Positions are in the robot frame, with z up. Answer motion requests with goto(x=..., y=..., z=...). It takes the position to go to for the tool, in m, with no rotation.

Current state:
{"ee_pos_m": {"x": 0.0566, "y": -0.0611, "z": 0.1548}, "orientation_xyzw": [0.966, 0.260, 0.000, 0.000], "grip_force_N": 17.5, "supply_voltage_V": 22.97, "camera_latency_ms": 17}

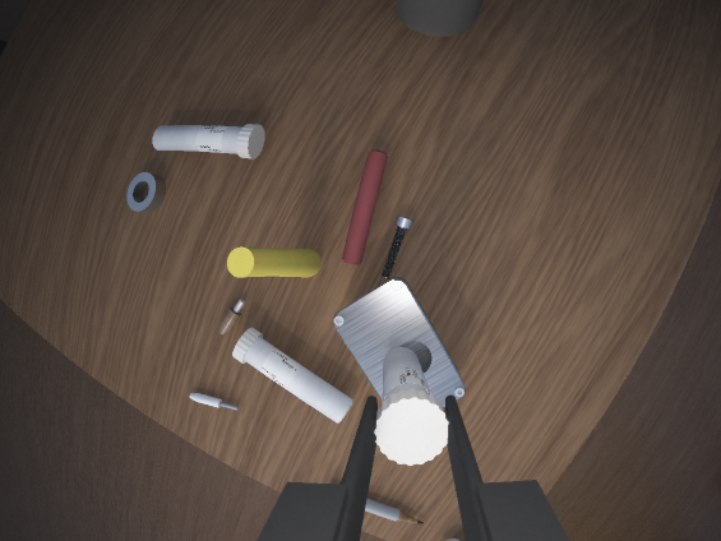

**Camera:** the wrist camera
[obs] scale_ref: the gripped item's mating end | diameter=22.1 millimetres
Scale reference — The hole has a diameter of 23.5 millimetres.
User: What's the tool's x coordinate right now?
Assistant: 0.0566
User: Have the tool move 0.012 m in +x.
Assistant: goto(x=0.0686, y=-0.0611, z=0.1548)
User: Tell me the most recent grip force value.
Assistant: 17.5 N
